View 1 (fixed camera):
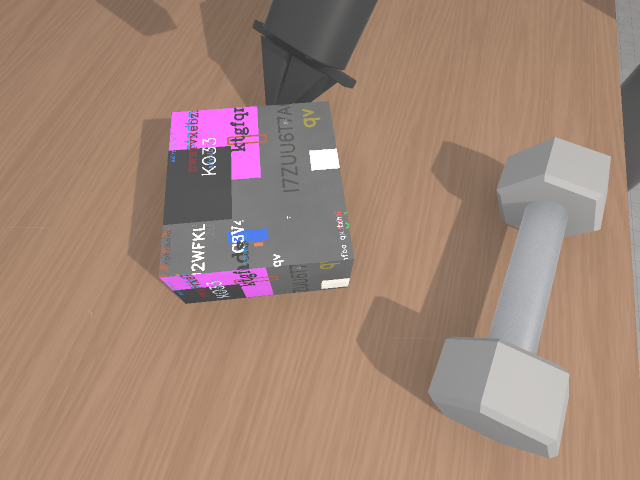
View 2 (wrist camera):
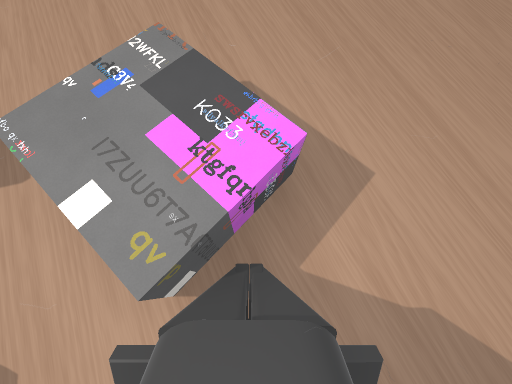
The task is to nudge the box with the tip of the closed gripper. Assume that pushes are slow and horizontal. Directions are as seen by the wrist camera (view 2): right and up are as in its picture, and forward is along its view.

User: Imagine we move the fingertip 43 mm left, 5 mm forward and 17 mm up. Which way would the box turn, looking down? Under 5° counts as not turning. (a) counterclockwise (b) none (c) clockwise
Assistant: c

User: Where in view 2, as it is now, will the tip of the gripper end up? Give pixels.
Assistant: [170, 241]

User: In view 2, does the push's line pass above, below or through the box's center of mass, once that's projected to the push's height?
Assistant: Below it
